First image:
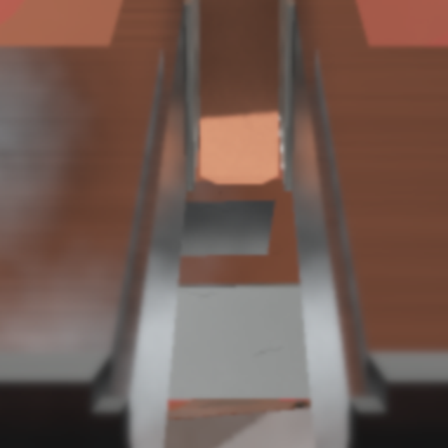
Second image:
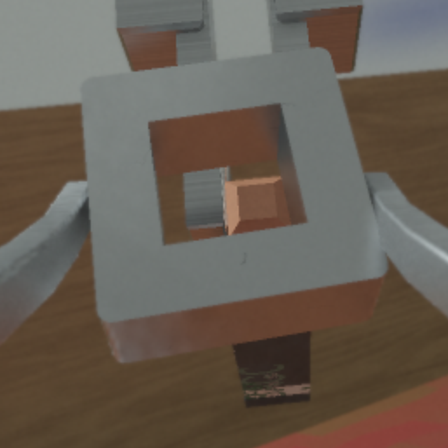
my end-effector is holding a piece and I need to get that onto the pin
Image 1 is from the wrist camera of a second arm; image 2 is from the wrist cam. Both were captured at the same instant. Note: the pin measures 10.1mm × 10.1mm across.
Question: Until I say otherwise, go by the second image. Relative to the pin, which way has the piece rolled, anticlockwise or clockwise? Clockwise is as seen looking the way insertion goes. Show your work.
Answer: Across its leading end, its midline runs from (103, 242) to (346, 204)
Matched to the pin, that would run from (102, 232) to (348, 214)
So it's rolled about 5° anticlockwise
Final answer: Anticlockwise

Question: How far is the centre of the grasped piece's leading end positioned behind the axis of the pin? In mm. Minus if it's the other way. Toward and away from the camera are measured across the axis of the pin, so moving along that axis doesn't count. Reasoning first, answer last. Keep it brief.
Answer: The second image: leading end at (226, 223), pin at (256, 201)
The first image: leading end at (207, 226), pin at (239, 174)
Let g be the gap along the axis, d the offset away from the second image's camera, and s the offset to the right in the second image
s ≈ -5.0 mm
In the second image it looks -2.6 mm out along the axis: 0.42 g + 0.91 d + 0.04 s = -2.6
In the first image it looks 7.3 mm out along the axis: 0.92 g + 0.39 d + 0.02 s = 7.3
Solving: g = 11.4 mm, d = -7.9 mm
Final answer: -7.9

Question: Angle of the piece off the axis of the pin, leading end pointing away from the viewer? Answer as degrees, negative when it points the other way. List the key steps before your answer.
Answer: Leading end at (226, 223)
10 mm back along its center line: (225, 190)
If it were straight, that would be at (221, 193)
The difference has a component of 2.3 px away from the viewer
At about 6.64 px/mm, that's 2.3 / 6.64 = 0.3 mm
Its rear end leans asin(0.3 / 10) = 2° that way, so its leading end points toward the viewer
Final answer: -2

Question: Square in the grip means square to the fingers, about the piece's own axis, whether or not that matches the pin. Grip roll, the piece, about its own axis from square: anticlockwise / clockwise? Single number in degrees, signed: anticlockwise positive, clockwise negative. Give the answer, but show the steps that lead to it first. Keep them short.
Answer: Across its leading end, its midline runs from (103, 242) to (346, 204)
Square in the fingers, that would run from (103, 227) to (348, 218)
So it's rolled about 8° anticlockwise
Final answer: 8

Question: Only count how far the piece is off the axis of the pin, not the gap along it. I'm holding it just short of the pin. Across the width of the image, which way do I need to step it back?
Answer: To the right.

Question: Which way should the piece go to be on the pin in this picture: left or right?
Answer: right

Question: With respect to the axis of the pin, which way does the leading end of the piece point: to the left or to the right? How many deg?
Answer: Left, 4 deg

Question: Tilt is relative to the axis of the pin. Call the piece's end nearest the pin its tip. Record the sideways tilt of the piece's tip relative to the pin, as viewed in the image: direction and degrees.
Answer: Left, 4°
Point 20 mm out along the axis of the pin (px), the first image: (239, 311)
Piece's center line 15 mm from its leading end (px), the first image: (214, 324)
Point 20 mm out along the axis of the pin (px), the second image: (250, 142)
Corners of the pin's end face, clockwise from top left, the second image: (236, 186), (273, 182), (277, 216), (239, 220)
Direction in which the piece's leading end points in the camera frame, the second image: [-0.03, 0.58, 0.81]
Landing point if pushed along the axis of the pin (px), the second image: (232, 252)
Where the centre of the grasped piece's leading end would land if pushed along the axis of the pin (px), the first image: (206, 150)

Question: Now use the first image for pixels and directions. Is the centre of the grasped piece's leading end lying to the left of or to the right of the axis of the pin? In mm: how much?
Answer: Left, 4.4 mm
